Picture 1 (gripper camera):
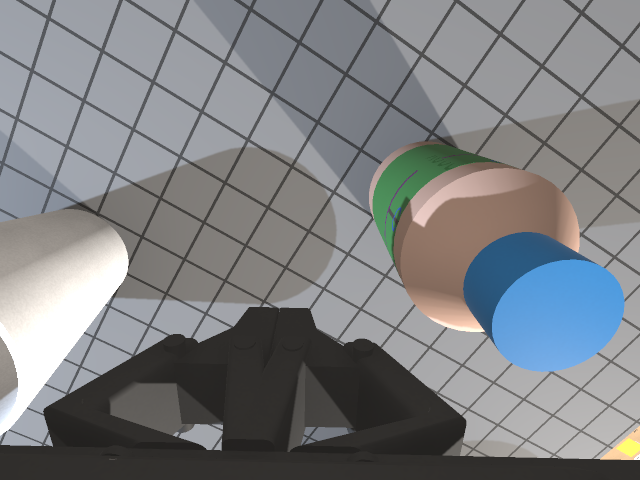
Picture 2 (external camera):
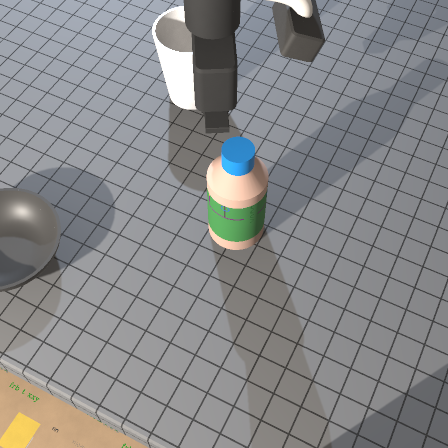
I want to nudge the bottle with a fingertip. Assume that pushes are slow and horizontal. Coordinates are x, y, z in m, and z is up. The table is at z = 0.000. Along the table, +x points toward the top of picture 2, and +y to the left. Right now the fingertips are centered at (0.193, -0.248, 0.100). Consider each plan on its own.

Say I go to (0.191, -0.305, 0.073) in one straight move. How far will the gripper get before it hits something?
All the way

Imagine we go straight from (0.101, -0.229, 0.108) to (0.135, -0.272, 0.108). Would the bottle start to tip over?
Yes.

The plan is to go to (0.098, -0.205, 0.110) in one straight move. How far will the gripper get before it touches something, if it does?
All the way

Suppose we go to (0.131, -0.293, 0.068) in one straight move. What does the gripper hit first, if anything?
The bottle

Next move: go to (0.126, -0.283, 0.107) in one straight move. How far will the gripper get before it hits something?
About 0.031 m
